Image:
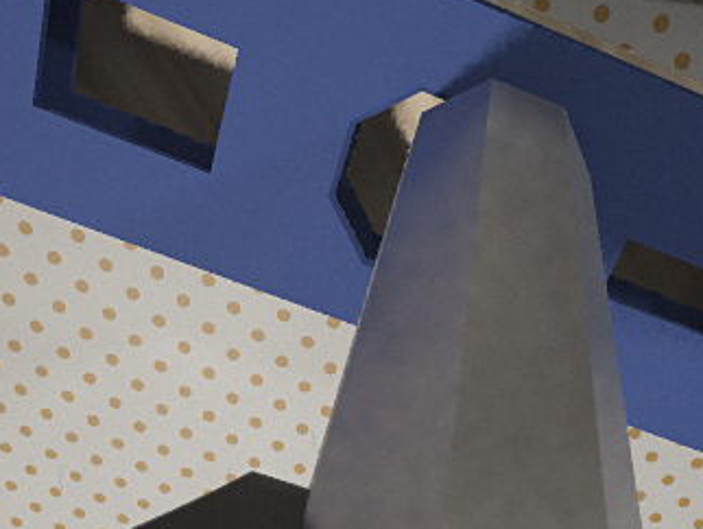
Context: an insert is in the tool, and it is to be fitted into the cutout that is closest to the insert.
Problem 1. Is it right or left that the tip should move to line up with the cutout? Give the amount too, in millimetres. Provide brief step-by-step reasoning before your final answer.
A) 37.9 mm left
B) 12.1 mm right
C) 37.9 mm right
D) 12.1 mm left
Tip at (493, 177), cutout at (425, 193)
Gap along the axis ≈ 3.2 mm
Pushed straight in, it lands at (493, 173)
Its miss has a component of 67.4 px right
Scale that way ≈ 5.57 px/mm
Offset = 67.4 / 5.57 = 12.1 mm
Answer: D
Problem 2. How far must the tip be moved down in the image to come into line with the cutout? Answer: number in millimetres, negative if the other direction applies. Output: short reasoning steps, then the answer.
Tip at (493, 177), cutout at (425, 193)
Gap along the axis ≈ 3.2 mm
Pushed straight in, it lands at (493, 173)
Its miss has a component of 20.5 px up in the image
Scale that way ≈ 5.77 px/mm
Offset = 20.5 / 5.77 = 3.6 mm
Answer: 3.6
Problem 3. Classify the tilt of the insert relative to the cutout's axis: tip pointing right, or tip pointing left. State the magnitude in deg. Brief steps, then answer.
Tip at (493, 177)
50 mm back along its center line: (482, 317)
If it were straight, that would be at (499, 266)
The difference has a component of 14.5 px left
At about 7.74 px/mm, that's 14.5 / 7.74 = 1.9 mm
Its back end leans asin(1.9 / 50) = 2° that way, so its tip points right
Answer: right, 2°
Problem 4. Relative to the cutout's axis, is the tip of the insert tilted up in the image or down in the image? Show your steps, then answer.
Tip at (493, 177)
50 mm back along its center line: (482, 317)
If it were straight, that would be at (499, 266)
The difference has a component of 52.8 px down in the image
At about 7.5 px/mm, that's 52.8 / 7.5 = 7.0 mm
Its back end leans asin(7.0 / 50) = 8° that way, so its tip points up in the image
Answer: up
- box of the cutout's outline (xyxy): [337, 97, 514, 279]
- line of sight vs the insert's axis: 20°
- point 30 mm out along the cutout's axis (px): (415, 241)
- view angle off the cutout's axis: 14°
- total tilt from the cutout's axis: 8°
